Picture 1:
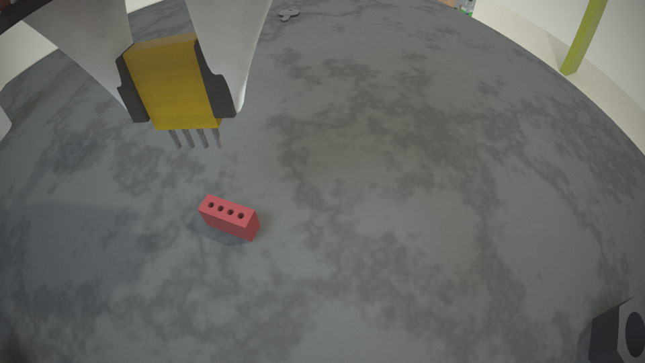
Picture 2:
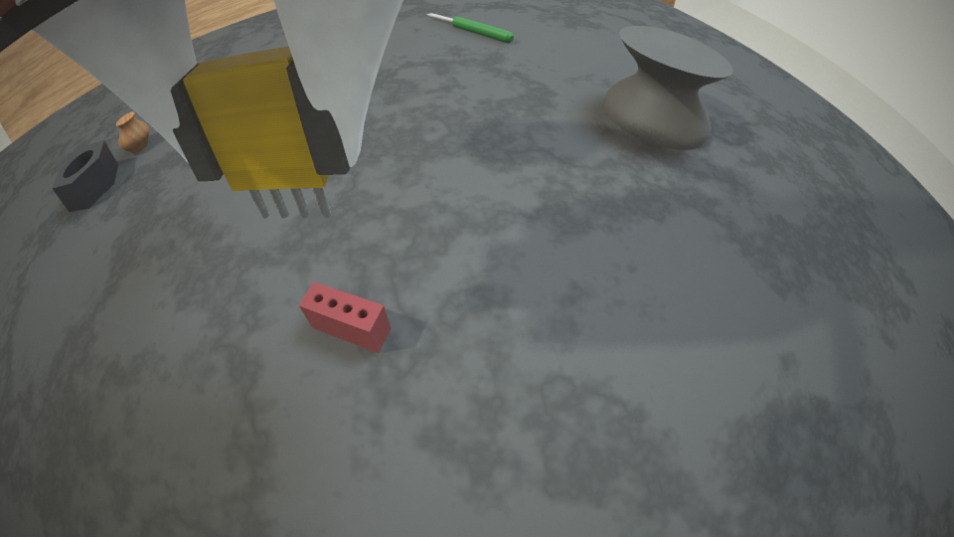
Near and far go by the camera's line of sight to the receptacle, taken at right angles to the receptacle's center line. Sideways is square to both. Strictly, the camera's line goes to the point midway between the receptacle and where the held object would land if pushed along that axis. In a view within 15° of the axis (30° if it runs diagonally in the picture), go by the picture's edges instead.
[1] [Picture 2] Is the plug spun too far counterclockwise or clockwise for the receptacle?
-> Counterclockwise

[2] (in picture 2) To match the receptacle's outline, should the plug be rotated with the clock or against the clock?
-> with

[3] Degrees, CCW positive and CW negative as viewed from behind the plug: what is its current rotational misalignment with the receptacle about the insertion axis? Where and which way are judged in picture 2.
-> 17°

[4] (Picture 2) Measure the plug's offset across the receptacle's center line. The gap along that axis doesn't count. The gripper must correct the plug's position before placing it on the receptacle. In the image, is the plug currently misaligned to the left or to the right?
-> To the left
